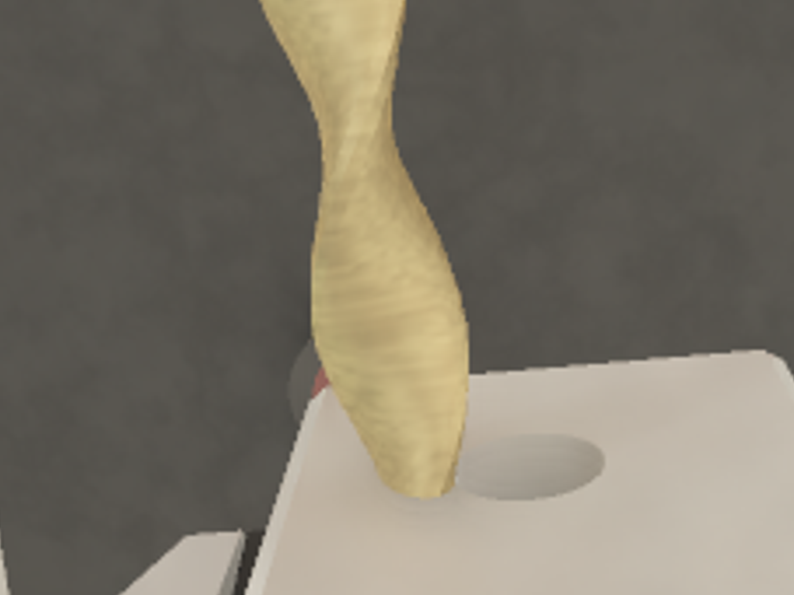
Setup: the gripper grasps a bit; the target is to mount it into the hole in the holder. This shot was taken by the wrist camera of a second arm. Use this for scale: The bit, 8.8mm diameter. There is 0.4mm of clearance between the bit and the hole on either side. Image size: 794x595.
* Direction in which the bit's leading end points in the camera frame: [0.12, 0.93, 0.35]
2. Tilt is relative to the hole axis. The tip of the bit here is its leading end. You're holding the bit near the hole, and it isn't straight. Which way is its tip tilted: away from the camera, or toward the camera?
toward
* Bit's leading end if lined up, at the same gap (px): (527, 455)
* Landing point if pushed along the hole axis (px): (416, 485)
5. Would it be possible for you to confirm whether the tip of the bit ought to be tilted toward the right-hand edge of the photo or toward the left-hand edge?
It ought to be tilted toward the left-hand edge.
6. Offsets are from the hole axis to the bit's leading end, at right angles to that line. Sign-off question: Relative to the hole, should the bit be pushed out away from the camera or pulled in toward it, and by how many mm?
Out away from the camera, 1.1 mm
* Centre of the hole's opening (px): (528, 465)
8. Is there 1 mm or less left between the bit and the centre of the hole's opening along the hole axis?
Yes
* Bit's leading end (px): (415, 476)
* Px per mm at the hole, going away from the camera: 6.9
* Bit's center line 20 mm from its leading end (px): (357, 137)
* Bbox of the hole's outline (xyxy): [451, 433, 605, 500]
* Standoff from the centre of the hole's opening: 0.6 mm
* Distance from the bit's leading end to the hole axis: 7.0 mm
